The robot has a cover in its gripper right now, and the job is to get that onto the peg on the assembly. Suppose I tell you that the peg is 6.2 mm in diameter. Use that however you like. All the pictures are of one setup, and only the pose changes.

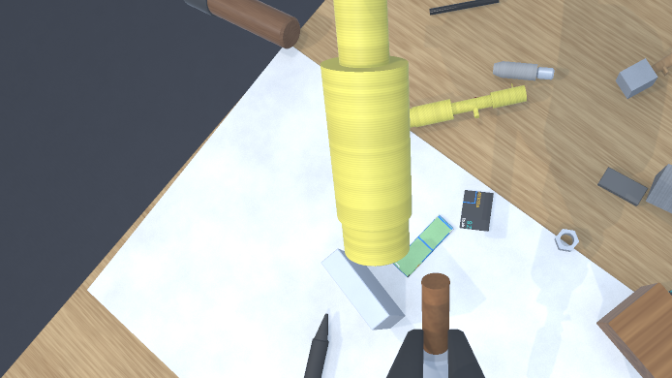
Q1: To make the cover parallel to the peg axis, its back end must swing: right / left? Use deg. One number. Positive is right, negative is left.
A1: 0
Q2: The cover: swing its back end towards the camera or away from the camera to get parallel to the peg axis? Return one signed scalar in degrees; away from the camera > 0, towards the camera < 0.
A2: 0
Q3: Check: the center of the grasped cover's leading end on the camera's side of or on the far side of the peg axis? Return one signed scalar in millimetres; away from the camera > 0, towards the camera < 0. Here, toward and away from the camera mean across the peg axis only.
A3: +12.7
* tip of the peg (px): (435, 280)
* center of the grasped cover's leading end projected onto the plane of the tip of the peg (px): (377, 252)
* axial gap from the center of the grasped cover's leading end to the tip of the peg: 0.9 mm

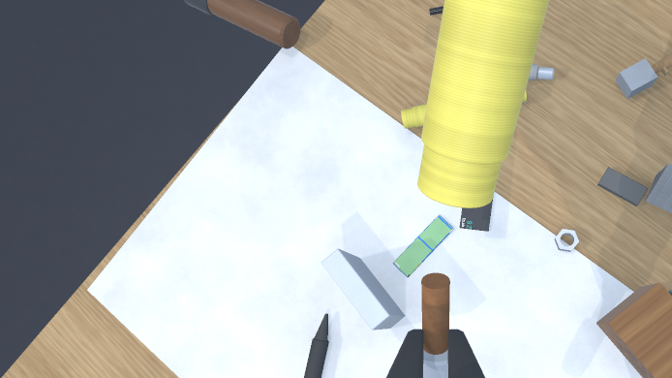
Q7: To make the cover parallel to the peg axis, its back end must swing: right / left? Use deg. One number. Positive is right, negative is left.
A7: -10
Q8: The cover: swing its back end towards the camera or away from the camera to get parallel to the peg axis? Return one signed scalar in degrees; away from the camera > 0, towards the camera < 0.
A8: -1
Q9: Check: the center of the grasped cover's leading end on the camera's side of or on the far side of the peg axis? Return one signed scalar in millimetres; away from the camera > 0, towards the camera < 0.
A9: +2.3
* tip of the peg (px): (435, 280)
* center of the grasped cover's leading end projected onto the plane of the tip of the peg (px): (453, 275)
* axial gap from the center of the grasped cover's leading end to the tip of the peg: 20.2 mm

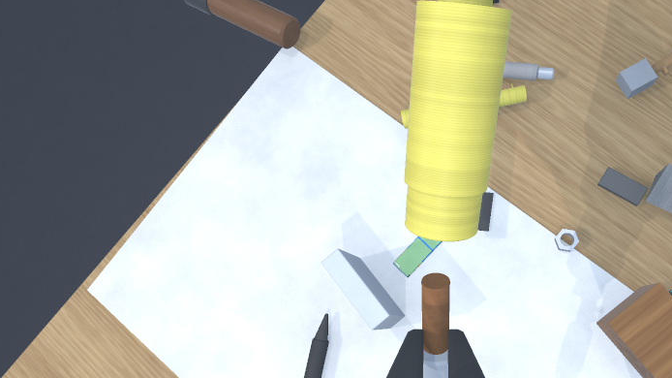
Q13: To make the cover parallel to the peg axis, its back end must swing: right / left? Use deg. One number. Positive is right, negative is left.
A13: -5
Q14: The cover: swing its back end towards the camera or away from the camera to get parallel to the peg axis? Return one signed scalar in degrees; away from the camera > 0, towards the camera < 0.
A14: -8
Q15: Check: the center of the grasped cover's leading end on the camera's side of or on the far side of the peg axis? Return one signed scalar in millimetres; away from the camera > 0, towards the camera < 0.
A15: +2.7
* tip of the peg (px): (435, 280)
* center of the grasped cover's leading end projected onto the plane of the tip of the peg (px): (440, 273)
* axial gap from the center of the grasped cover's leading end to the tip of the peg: 11.6 mm

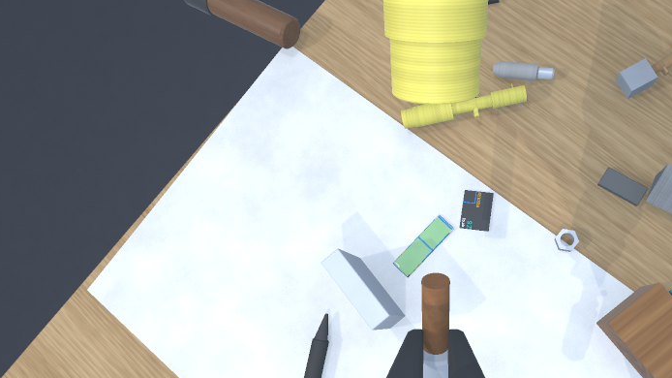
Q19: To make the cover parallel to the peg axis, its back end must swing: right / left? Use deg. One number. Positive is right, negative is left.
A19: 0
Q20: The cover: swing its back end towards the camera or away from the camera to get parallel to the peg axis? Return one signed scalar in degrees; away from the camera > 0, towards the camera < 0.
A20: 0
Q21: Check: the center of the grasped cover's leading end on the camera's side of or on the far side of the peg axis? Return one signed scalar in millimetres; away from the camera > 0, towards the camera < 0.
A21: 0.0
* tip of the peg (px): (435, 280)
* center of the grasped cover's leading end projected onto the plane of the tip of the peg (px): (435, 280)
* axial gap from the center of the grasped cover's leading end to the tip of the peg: 40.0 mm

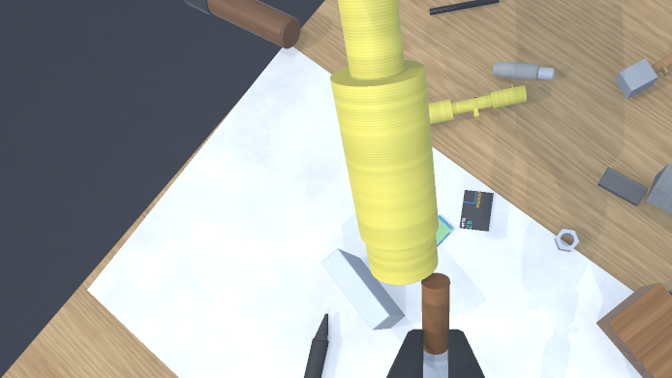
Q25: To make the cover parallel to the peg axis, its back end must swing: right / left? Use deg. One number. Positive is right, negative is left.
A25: +4
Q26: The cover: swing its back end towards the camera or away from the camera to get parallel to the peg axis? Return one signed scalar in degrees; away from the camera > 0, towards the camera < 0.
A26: +3
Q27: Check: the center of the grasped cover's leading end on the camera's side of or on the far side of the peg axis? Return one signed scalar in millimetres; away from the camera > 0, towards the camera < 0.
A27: +4.8
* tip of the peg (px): (435, 280)
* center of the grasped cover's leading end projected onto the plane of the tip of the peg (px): (404, 269)
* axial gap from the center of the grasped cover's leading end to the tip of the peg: 1.3 mm

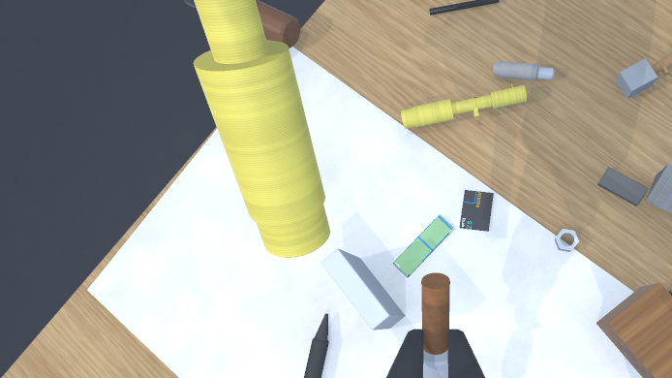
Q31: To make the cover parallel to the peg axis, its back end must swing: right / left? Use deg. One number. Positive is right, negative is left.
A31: +5
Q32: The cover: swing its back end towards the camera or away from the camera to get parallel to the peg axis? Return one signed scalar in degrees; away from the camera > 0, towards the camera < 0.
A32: +7
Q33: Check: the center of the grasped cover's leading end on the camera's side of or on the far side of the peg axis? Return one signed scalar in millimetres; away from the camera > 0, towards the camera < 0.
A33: +17.5
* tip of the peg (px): (435, 280)
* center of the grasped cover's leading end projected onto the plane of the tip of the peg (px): (300, 251)
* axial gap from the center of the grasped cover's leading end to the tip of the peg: 3.7 mm

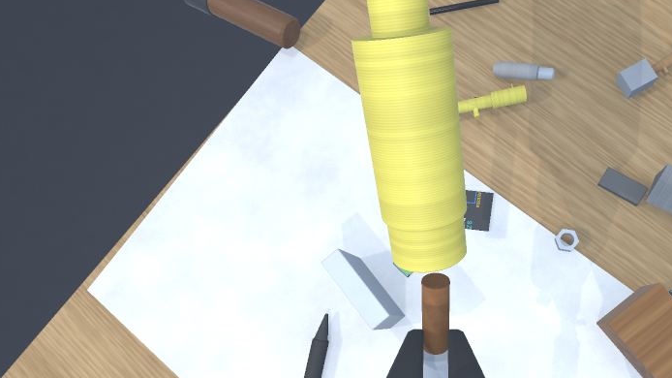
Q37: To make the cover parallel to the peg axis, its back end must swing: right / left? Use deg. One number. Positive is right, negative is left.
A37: +6
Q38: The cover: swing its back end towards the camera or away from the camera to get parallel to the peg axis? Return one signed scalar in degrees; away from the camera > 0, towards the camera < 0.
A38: -4
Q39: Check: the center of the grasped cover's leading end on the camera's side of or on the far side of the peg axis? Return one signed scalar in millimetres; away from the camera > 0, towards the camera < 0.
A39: -1.8
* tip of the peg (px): (435, 280)
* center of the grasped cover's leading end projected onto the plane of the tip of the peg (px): (430, 285)
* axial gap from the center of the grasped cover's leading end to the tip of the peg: 7.9 mm

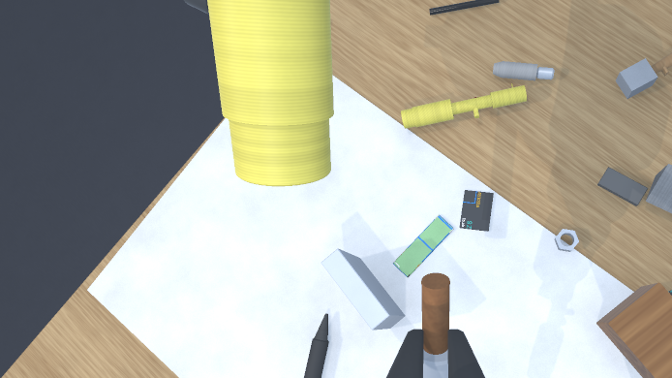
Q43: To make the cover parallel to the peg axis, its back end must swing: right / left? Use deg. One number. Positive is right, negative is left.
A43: -4
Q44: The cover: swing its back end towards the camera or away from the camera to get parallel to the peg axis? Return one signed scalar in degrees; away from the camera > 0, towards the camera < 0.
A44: -4
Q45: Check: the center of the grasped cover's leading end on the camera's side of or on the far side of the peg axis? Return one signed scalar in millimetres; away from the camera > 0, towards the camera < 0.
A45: -7.1
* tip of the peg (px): (435, 280)
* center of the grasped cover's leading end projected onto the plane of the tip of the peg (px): (308, 312)
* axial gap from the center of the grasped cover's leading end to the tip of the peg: 29.9 mm
